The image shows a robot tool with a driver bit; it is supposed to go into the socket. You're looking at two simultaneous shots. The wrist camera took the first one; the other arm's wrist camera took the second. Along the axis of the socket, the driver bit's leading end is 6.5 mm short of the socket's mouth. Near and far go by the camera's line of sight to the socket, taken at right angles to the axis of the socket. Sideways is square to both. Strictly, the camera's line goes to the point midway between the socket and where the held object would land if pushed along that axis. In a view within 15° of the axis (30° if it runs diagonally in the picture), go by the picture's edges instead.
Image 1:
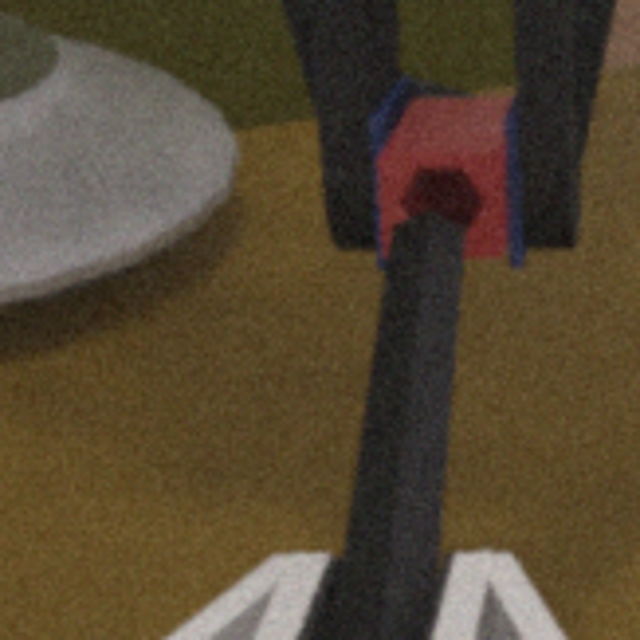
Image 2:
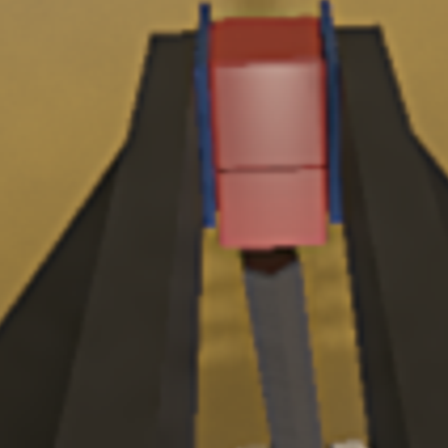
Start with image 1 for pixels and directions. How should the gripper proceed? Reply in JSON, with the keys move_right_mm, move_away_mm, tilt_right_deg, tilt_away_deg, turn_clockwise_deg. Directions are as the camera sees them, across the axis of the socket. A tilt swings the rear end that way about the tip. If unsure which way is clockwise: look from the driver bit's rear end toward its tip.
{"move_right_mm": -0.2, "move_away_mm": -1.7, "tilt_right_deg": -8, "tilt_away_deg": -10, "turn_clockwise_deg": 23}
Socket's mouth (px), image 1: (441, 207)
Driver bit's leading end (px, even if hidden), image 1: (428, 243)
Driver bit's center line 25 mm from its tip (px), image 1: (411, 392)
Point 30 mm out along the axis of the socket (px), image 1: (397, 311)
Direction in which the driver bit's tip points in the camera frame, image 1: [-0.07, -0.47, 0.88]
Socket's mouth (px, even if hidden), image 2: (272, 218)
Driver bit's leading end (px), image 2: (269, 254)
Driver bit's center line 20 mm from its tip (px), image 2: (282, 350)
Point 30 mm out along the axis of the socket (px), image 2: (280, 401)
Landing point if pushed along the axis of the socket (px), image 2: (267, 210)
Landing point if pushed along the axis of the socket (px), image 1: (436, 223)
